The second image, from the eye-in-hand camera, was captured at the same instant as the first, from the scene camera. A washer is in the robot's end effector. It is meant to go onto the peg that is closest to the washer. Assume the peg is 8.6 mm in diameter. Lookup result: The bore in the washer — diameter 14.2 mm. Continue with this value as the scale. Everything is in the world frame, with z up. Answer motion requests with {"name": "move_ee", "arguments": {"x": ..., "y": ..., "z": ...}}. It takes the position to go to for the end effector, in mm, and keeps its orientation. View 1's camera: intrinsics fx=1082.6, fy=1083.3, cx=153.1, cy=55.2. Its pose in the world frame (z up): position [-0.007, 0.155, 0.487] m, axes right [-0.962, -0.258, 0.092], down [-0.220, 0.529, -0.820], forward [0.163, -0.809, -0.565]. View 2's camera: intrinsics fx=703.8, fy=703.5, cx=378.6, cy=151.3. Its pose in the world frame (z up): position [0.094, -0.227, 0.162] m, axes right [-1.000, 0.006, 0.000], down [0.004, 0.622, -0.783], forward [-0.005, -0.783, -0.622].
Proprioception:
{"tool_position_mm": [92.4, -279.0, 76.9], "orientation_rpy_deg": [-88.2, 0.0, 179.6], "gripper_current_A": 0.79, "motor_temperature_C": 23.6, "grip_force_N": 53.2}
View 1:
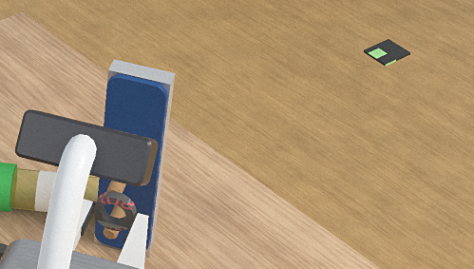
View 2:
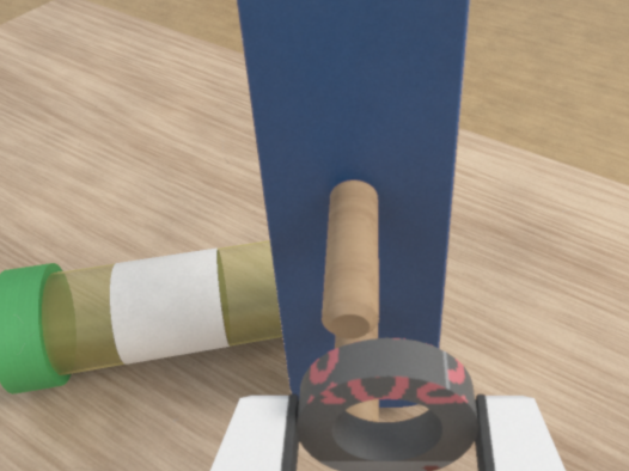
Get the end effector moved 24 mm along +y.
{"name": "move_ee", "arguments": {"x": 92.4, "y": -255.0, "z": 76.9}}
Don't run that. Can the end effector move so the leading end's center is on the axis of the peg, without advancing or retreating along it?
{"name": "move_ee", "arguments": {"x": 97.7, "y": -279.0, "z": 74.8}}
